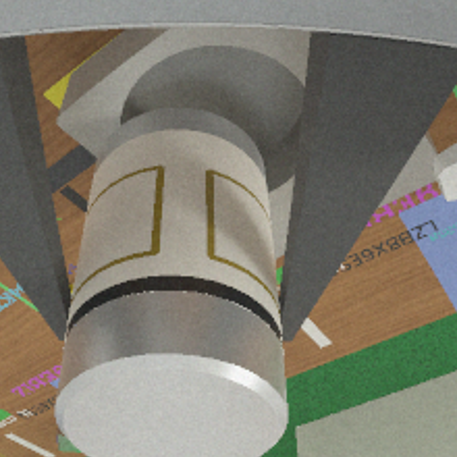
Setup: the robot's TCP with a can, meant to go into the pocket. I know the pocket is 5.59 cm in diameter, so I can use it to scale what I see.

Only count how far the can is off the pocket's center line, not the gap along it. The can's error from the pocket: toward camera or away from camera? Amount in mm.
Away from camera, 16.0 mm.
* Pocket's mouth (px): (218, 131)
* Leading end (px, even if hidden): (179, 174)
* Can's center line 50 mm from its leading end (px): (175, 296)
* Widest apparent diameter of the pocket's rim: 196 px
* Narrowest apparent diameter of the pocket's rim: 158 px
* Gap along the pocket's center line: 0.2 mm
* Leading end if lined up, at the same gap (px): (218, 131)
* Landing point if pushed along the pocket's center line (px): (179, 174)
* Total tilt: 0°
